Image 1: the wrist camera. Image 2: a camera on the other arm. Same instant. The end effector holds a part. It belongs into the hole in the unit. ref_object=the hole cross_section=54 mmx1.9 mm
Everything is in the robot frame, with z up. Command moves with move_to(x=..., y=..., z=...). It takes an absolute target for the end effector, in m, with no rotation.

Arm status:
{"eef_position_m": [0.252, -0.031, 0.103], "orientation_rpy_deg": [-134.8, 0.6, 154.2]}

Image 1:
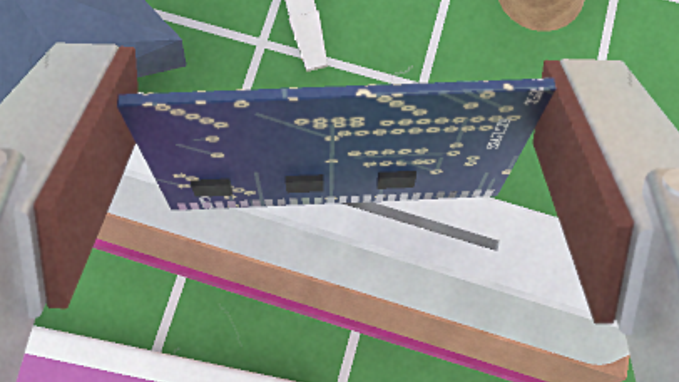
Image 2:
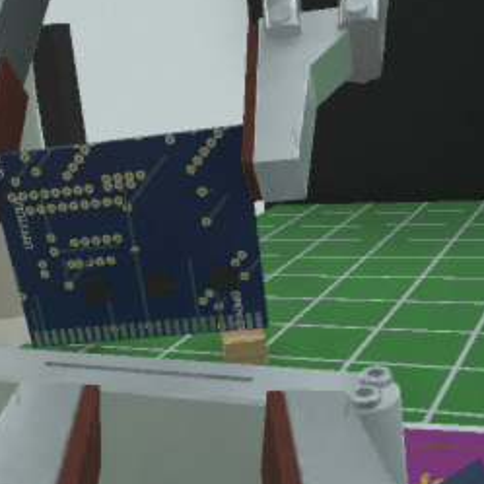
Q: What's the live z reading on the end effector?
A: 0.103
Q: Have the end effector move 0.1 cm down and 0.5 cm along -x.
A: move_to(x=0.247, y=-0.031, z=0.102)
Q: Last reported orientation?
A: [-134.8, 0.6, 154.2]
